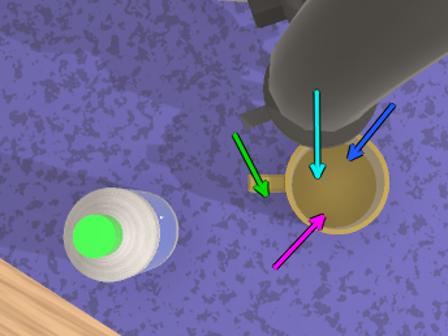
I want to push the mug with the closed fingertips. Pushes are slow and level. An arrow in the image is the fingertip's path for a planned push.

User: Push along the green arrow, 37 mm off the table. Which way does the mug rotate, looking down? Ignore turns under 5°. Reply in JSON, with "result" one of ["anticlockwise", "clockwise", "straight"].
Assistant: {"result": "anticlockwise"}
